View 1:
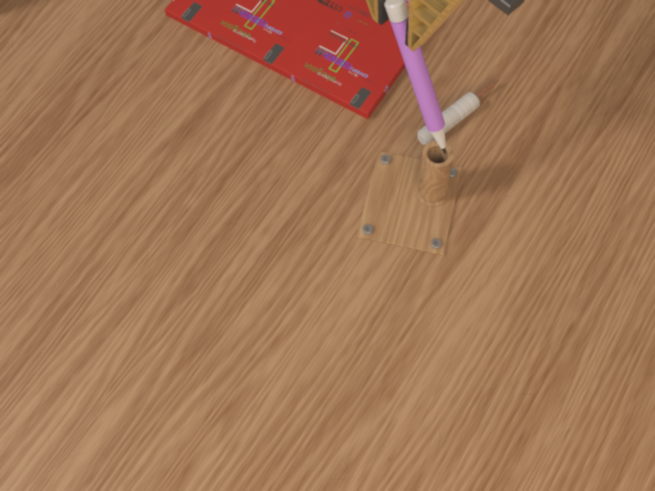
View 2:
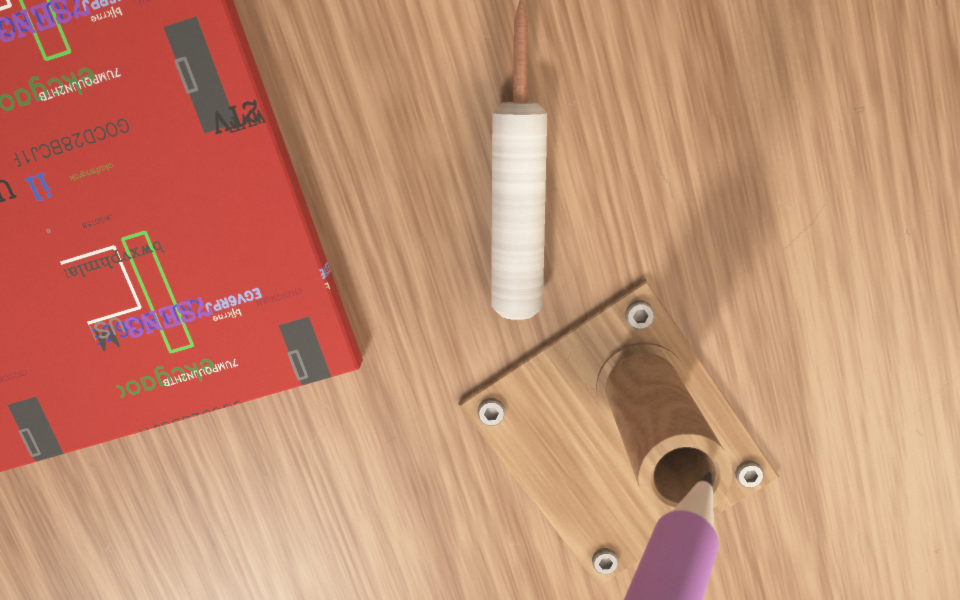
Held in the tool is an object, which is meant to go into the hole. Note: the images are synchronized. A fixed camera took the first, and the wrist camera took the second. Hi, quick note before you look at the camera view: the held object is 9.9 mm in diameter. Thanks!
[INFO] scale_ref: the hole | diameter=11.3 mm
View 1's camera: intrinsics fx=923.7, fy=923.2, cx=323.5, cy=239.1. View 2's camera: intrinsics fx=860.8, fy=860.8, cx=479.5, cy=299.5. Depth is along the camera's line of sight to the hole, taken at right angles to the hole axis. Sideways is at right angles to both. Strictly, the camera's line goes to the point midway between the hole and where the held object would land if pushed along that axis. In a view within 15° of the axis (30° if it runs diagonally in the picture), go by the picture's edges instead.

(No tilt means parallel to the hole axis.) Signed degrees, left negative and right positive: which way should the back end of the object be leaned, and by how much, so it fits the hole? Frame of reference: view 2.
+22°
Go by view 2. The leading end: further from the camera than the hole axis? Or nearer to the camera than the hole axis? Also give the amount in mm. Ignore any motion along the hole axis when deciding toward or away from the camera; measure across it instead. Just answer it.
0.0 mm
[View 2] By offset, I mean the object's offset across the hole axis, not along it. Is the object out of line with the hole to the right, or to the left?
right
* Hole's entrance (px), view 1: (438, 153)
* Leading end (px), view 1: (445, 153)
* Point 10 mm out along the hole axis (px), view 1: (439, 144)
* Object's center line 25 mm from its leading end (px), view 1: (434, 120)
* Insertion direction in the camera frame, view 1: [0.04, 0.42, 0.90]
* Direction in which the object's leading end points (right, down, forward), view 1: [0.32, 0.63, 0.70]
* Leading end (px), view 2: (709, 474)
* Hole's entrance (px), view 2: (685, 477)
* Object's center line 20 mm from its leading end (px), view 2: (687, 534)
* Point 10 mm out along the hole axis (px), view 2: (698, 505)
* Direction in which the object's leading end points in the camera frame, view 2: [0.40, -0.29, 0.87]
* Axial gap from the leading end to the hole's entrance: 2.5 mm
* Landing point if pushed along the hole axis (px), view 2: (705, 467)
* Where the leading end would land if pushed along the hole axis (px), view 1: (444, 155)
